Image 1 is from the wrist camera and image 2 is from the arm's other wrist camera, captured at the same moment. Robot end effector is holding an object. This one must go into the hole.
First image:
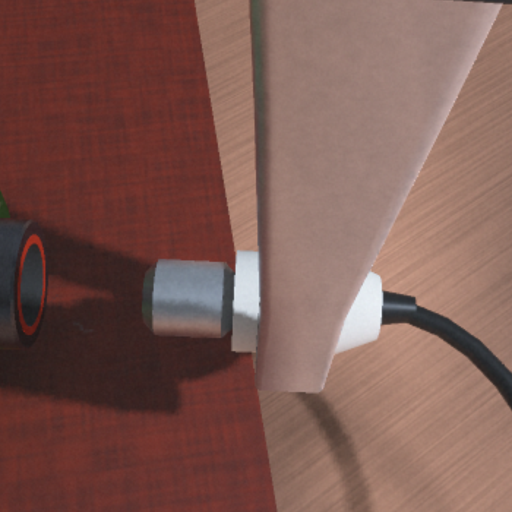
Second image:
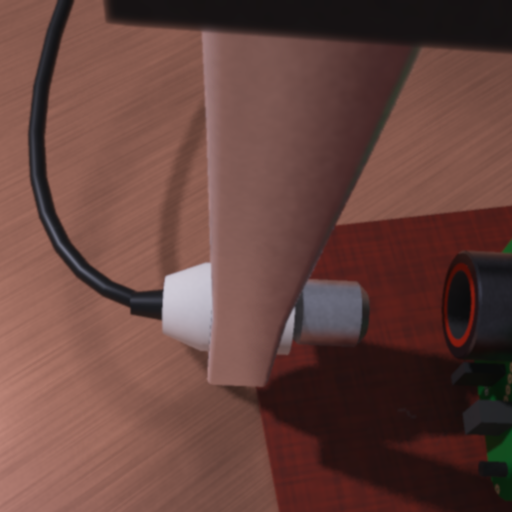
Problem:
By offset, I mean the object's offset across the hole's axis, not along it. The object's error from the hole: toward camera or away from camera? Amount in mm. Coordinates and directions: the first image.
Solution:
Away from camera, 4.0 mm.

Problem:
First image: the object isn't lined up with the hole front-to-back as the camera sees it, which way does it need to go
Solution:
forward, toward the camera

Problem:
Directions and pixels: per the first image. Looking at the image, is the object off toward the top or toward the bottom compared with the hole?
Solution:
It's off toward the bottom of the image.
